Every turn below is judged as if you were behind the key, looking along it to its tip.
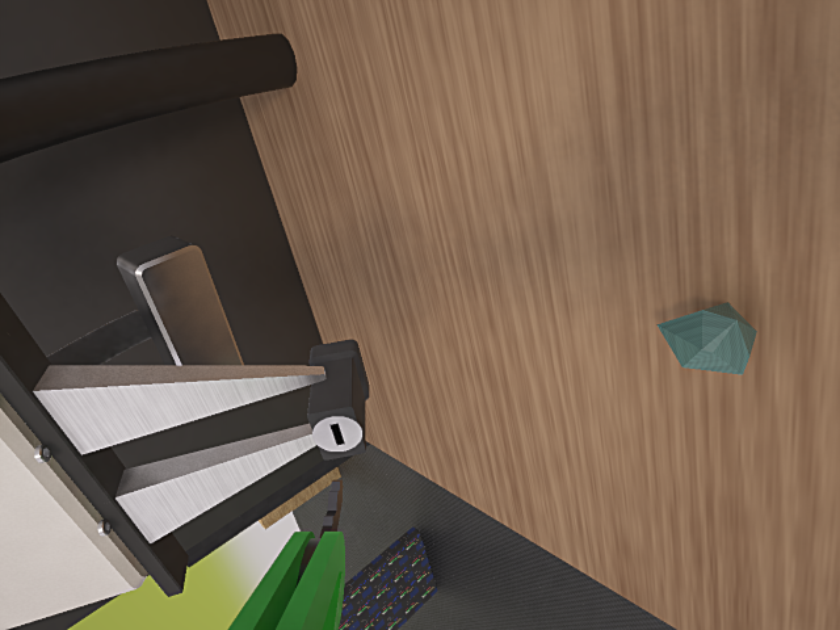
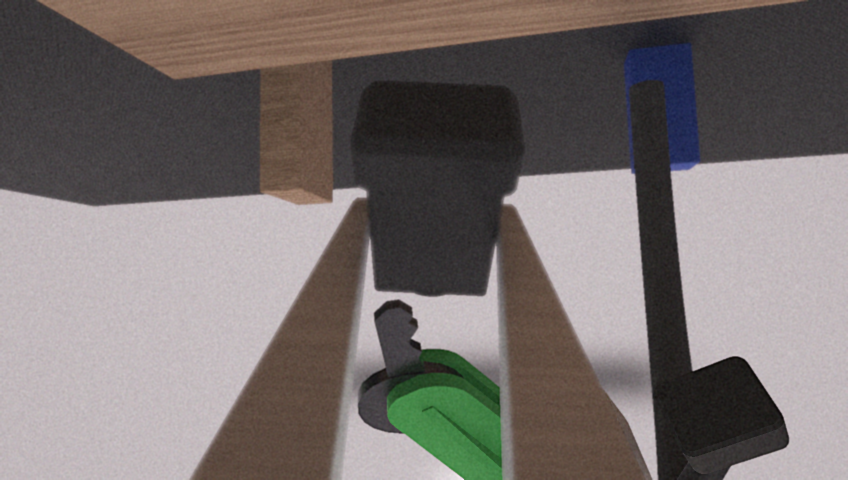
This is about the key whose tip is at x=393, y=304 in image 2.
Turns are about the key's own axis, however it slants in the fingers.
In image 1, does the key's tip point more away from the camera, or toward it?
away
